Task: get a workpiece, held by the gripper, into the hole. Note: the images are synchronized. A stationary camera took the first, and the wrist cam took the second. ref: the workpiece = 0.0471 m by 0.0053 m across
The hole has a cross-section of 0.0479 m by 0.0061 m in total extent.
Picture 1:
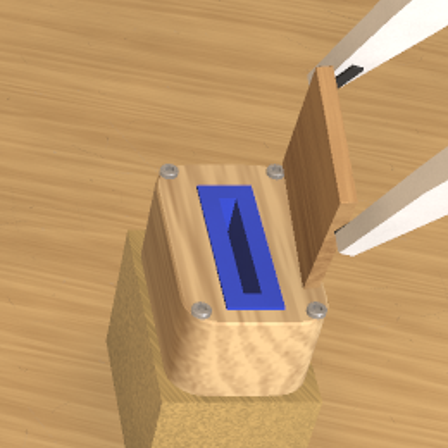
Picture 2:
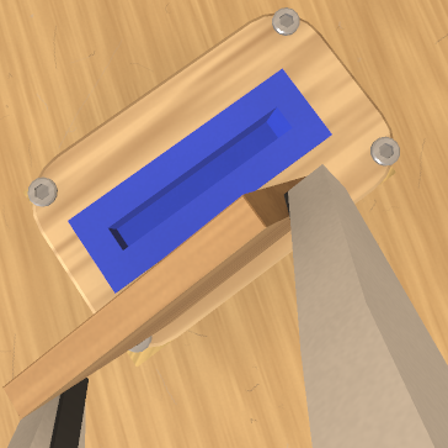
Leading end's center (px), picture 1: [300, 225]
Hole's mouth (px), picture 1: [239, 244]
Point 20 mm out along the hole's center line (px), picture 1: [251, 199]
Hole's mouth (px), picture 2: [201, 177]
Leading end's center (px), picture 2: [246, 248]
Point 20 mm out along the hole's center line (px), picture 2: [203, 169]
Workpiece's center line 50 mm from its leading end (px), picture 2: [156, 296]
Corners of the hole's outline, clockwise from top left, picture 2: [107, 228], [276, 106], [292, 127], [122, 250]
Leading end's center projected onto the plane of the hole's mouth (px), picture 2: [242, 248]
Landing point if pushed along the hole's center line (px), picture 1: [293, 247]
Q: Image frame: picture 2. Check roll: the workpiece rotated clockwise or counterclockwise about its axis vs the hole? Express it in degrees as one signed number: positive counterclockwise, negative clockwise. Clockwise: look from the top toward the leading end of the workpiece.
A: 1.4
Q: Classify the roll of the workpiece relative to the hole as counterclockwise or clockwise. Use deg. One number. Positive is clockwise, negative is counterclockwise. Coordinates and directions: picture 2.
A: -1.4
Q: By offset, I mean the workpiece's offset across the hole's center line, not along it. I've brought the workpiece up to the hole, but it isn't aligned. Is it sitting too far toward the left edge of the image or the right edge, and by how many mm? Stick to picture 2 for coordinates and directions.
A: The right edge, 9.2 mm
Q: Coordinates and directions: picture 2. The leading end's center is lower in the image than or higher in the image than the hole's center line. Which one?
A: Lower
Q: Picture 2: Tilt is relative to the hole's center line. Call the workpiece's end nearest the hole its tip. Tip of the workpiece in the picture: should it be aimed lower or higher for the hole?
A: lower
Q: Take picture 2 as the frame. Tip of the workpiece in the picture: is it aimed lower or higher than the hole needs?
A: higher
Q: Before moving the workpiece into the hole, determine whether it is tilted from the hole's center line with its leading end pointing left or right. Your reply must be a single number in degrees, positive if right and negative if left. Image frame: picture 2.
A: 20.4
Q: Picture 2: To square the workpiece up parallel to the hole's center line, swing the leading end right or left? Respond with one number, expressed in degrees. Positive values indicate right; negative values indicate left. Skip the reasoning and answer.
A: -20.4
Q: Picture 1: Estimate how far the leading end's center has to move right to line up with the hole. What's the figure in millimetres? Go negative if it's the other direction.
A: -17.5
